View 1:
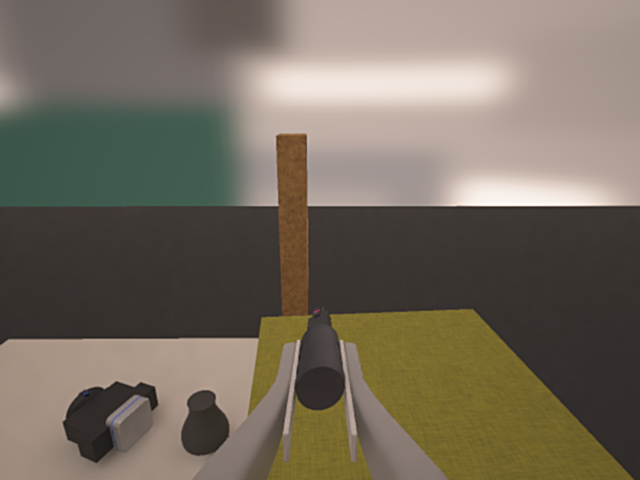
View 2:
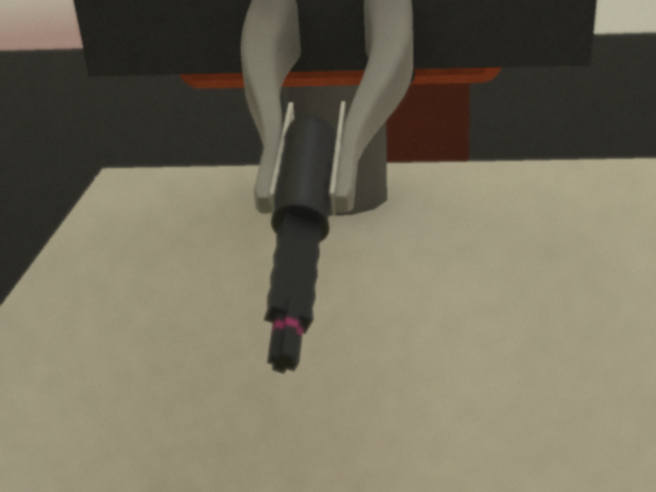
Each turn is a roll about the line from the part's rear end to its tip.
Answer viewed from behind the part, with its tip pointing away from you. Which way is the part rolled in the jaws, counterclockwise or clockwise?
Counterclockwise
